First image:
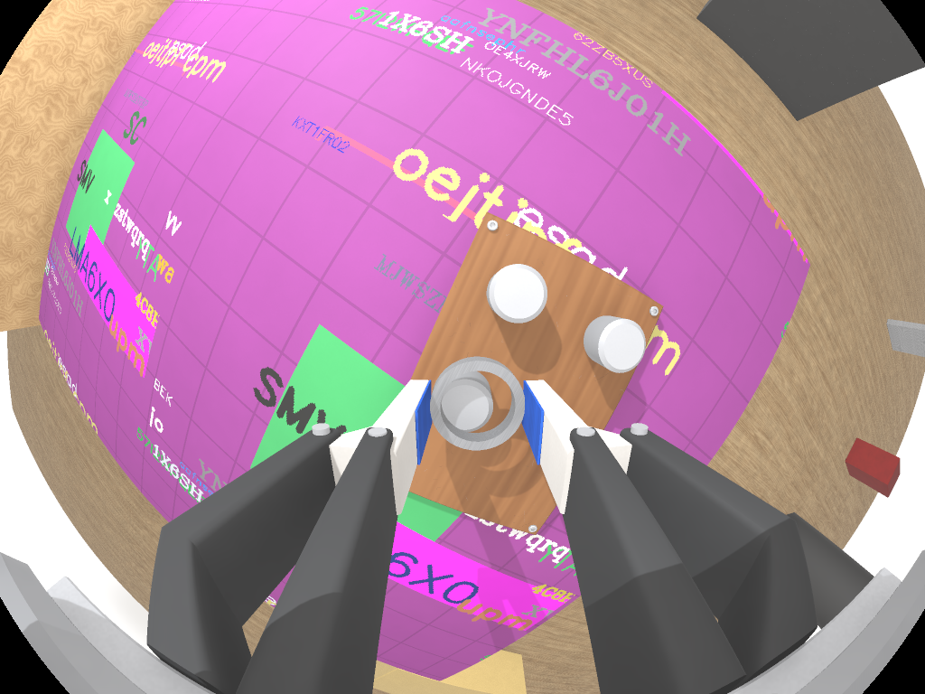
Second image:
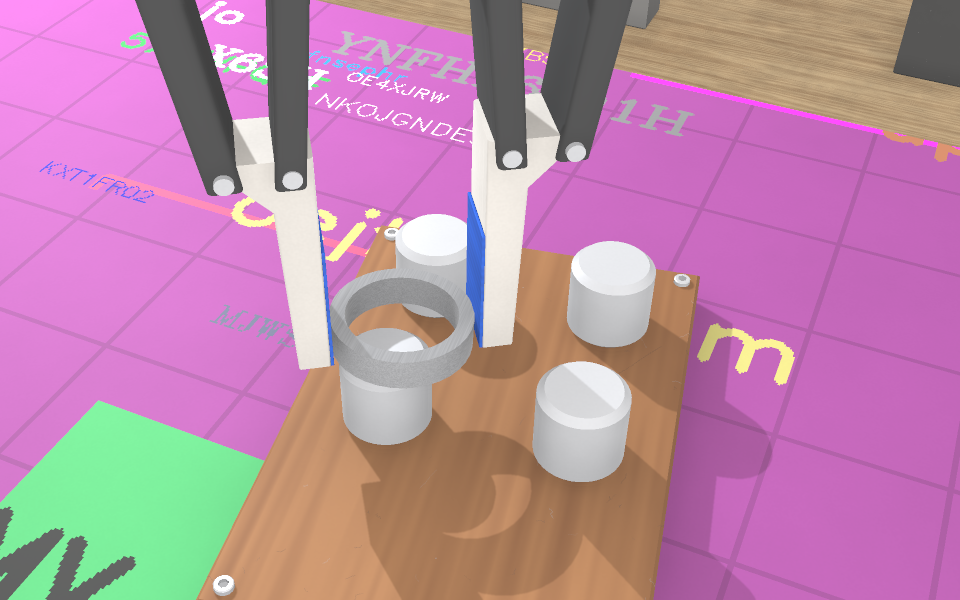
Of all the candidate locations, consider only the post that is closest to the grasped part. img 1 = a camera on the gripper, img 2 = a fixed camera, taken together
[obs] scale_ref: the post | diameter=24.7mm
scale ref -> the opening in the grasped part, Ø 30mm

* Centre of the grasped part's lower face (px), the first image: [476, 400]
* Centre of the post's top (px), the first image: [464, 408]
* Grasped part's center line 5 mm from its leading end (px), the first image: [477, 404]
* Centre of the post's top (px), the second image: [385, 353]
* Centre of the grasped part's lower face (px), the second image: [401, 339]
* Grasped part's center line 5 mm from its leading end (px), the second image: [401, 325]
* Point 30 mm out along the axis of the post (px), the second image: [381, 265]
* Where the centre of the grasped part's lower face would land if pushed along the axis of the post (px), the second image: [401, 342]
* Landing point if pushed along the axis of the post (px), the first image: [476, 399]
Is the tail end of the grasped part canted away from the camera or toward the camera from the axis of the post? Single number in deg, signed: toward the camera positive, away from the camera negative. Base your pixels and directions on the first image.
1
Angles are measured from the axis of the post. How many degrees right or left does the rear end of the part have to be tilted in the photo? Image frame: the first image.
2° left.
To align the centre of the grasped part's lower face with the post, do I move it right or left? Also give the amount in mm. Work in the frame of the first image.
Left, 5.0 mm
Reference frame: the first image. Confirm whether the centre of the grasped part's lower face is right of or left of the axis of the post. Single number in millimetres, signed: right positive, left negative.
5.0
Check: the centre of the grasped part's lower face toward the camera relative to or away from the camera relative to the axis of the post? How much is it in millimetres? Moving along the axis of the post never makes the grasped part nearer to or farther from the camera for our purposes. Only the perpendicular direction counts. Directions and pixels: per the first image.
Toward, 3.7 mm
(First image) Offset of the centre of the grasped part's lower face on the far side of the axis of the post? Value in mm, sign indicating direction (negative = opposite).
-3.7
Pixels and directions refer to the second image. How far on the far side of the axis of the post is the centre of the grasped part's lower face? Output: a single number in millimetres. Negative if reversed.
4.3
